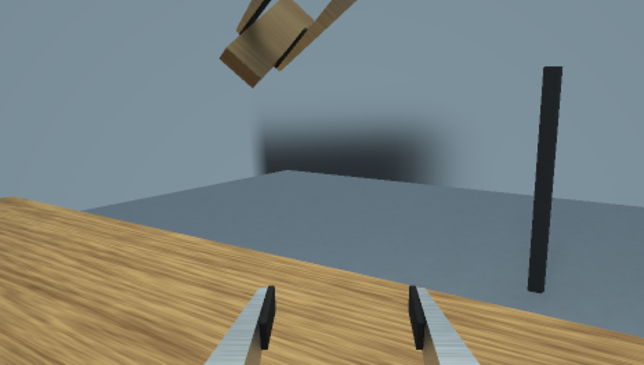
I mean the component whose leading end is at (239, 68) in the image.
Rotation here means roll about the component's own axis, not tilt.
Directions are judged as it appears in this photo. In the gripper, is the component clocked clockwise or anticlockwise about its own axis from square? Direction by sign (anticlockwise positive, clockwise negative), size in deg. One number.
+1

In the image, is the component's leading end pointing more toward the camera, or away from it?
Toward
